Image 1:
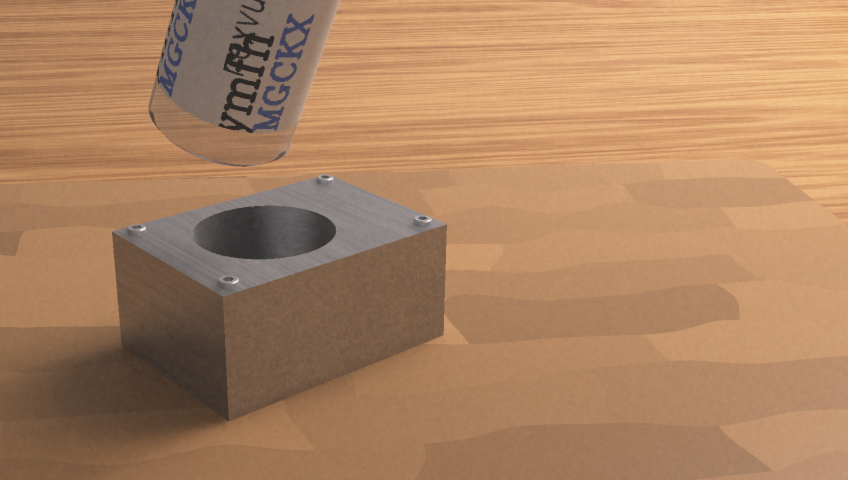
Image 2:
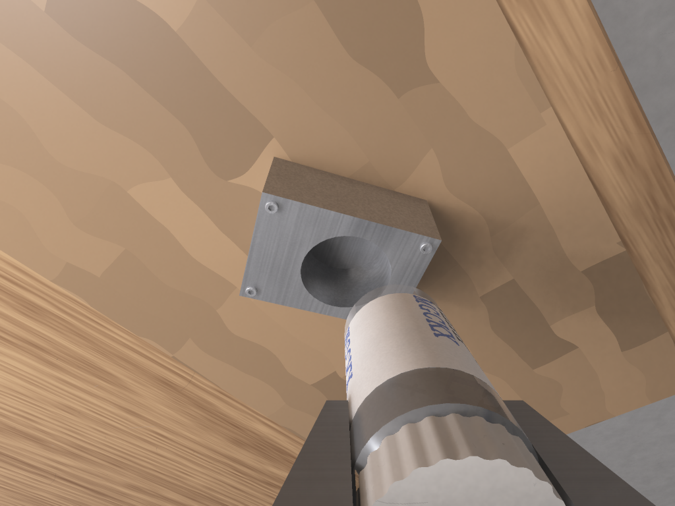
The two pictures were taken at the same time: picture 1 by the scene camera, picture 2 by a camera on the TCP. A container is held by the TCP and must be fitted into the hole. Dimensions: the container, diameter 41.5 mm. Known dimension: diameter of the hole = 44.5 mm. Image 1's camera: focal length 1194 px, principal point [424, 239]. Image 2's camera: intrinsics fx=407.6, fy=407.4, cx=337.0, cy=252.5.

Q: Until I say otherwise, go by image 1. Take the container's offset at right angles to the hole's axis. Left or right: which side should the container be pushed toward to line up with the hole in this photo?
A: right
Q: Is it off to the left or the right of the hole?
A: left
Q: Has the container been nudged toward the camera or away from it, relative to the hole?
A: Toward it
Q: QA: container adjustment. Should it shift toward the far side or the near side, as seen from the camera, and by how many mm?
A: Far side, 15.4 mm
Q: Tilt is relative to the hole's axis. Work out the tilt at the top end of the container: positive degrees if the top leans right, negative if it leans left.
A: +17°
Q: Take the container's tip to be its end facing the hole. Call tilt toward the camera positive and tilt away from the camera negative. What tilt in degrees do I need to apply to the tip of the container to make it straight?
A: +14°
